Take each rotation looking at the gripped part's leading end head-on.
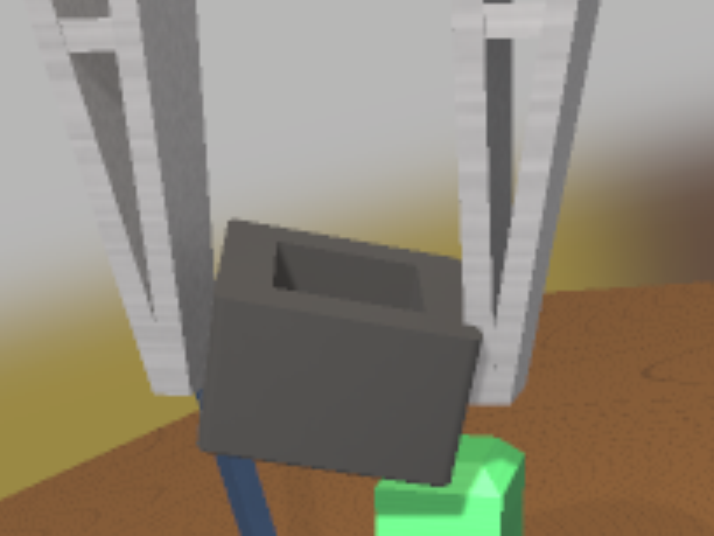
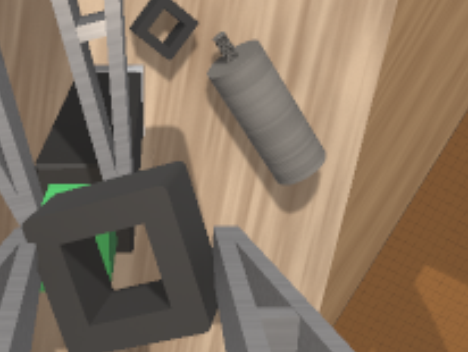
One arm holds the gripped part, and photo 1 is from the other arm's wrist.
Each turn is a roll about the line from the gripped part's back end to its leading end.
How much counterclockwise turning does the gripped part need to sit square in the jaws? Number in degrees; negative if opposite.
18
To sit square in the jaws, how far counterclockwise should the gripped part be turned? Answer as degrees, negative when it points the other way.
18
